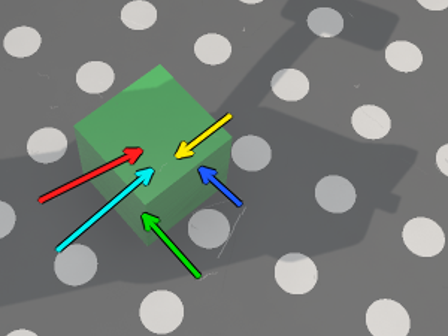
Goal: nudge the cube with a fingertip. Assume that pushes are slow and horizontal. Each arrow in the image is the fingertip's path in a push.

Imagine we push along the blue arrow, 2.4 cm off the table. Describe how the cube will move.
It slides, and turns counterclockwise by about 20° (seen from above).
